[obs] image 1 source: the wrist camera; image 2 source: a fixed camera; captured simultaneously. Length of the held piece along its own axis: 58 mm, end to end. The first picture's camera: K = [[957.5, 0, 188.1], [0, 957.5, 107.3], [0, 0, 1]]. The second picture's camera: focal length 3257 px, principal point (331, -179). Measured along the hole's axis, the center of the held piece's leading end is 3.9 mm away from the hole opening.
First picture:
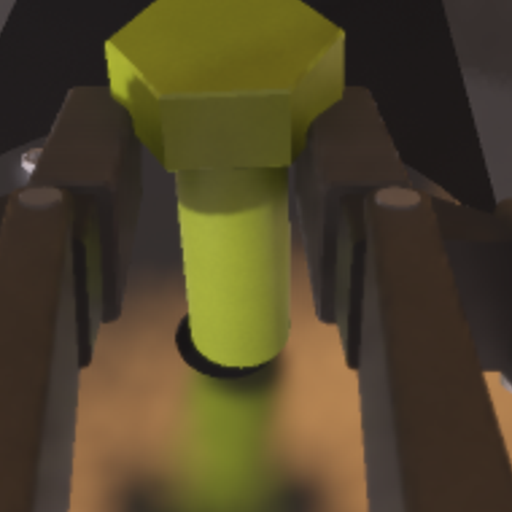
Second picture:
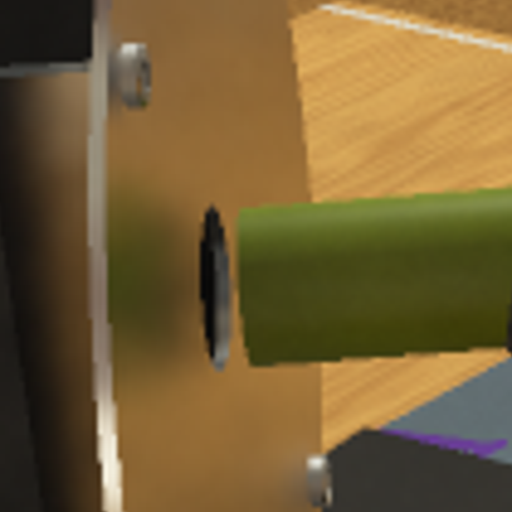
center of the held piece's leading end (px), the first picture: (240, 327)
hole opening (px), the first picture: (226, 337)
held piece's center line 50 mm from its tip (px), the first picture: (226, 85)
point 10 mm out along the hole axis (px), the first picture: (226, 297)
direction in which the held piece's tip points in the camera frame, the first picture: [0.07, 0.81, 0.58]
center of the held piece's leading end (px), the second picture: (247, 287)
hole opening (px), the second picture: (216, 289)
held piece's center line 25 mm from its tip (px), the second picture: (482, 269)
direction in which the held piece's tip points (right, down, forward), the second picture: [-0.99, 0.09, 0.09]
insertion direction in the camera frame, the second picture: [-0.99, 0.07, 0.14]
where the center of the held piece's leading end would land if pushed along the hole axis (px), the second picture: (211, 289)
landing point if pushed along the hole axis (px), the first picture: (240, 342)
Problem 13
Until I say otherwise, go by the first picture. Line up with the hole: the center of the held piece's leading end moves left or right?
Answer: left
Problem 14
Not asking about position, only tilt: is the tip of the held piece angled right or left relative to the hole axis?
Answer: right
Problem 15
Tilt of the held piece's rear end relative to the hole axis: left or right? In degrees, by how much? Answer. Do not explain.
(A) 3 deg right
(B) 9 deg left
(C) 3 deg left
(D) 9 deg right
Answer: C
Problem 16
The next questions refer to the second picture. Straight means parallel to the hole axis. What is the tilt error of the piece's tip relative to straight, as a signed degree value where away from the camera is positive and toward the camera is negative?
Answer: -3°
